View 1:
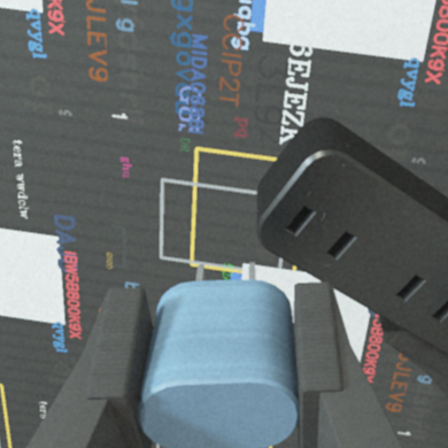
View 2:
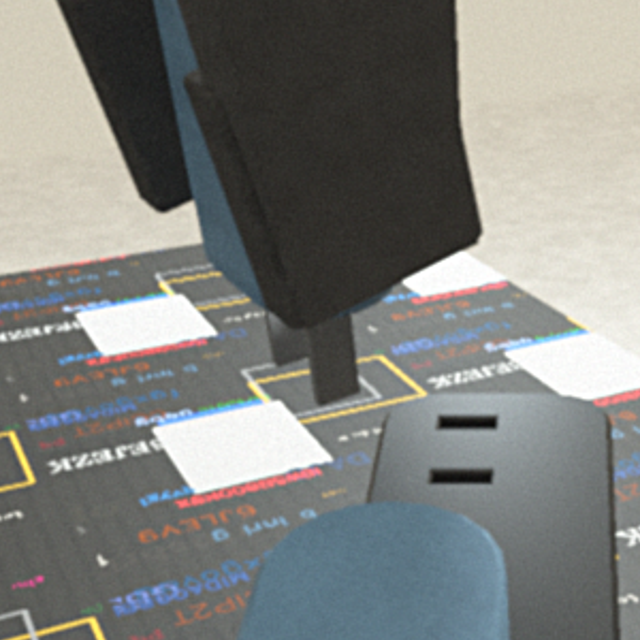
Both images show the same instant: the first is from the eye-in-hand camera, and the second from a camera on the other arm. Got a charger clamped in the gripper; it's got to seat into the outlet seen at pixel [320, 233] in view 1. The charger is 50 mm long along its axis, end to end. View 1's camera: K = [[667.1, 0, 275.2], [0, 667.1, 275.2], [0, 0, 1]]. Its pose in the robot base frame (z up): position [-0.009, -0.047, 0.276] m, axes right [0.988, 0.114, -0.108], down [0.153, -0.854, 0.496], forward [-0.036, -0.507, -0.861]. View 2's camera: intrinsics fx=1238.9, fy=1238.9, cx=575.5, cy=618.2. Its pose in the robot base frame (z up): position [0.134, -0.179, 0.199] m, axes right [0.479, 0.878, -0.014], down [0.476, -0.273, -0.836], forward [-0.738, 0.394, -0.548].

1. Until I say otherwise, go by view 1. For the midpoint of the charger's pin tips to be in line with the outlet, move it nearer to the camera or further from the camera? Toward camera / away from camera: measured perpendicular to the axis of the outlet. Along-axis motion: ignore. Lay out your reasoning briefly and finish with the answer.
View 1: leading end at (227, 273), outlet at (320, 233)
View 2: leading end at (316, 379), outlet at (464, 448)
Let g be the gap along the axis, d the offset away from view 1's camera, and s the offset to the right in view 1
s ≈ -23.7 mm
In view 1 it looks 6.2 mm out along the axis: 0.52 g + 0.85 d + 0.12 s = 6.2
In view 2 it looks 10.8 mm out along the axis: 0.83 g - 0.28 d - 0.48 s = 10.8
Solving: g = 2.4 mm, d = 9.2 mm
=> Nearer
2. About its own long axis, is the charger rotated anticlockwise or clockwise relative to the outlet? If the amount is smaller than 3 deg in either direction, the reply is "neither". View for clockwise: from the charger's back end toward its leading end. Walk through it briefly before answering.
Across its leading end, its midline runs from (199, 274) to (255, 272)
Matched to the outlet, that would run from (203, 259) to (250, 286)
So it's rolled about 36° anticlockwise
=> Anticlockwise
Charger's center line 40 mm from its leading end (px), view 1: (221, 382)
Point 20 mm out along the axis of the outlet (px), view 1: (327, 279)
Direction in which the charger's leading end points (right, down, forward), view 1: [-0.03, -0.55, 0.83]
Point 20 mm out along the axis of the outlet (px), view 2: (454, 312)
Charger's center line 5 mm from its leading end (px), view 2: (311, 347)
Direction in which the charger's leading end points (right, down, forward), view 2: [-0.01, 0.74, 0.67]
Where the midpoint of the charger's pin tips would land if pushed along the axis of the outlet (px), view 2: (318, 394)
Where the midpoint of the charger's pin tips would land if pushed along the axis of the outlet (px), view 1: (227, 267)
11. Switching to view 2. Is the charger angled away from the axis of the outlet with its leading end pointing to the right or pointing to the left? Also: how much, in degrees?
Left, 1 deg
